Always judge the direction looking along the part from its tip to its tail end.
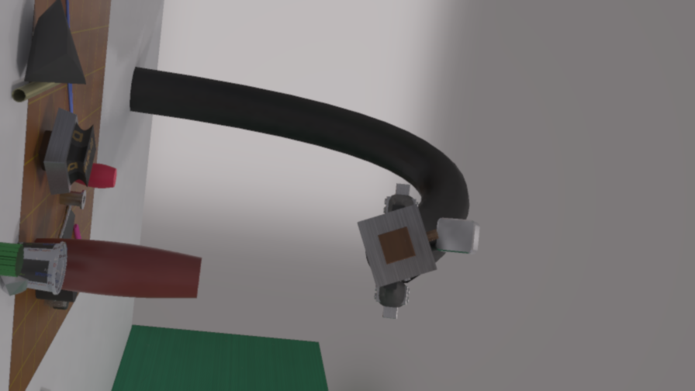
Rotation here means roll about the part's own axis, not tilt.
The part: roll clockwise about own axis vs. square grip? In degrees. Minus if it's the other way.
-23.0
